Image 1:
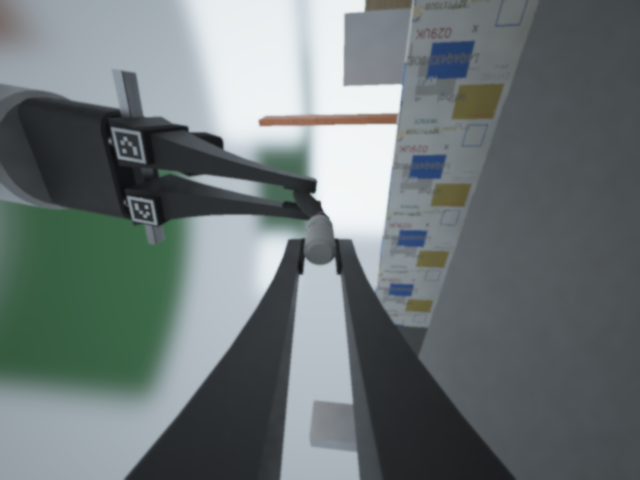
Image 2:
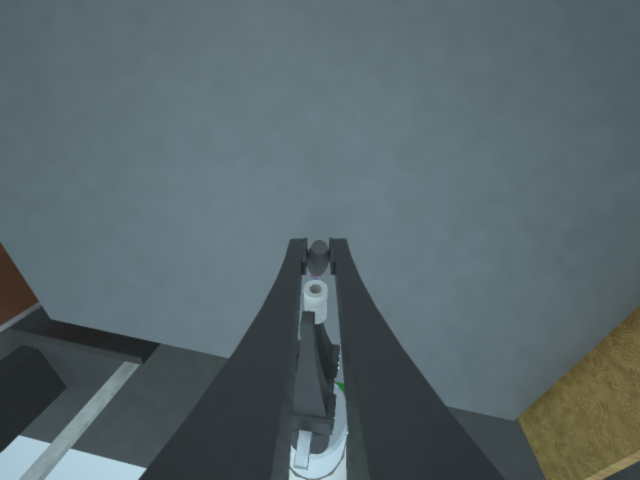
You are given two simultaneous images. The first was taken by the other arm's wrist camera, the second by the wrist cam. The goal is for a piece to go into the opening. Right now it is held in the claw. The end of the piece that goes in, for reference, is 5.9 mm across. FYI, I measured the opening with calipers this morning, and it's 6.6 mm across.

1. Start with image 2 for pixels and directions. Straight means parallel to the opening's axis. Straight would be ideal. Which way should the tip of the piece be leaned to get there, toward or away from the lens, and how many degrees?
Toward the lens, 28°
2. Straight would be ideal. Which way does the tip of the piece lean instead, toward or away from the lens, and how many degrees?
Away from the lens, 28°
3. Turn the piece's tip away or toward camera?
toward
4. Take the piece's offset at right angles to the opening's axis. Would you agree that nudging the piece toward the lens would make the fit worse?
No
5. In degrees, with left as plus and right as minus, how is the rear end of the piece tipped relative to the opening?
-2°
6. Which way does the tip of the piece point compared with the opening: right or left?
Left
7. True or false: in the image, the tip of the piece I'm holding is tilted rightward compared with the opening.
False
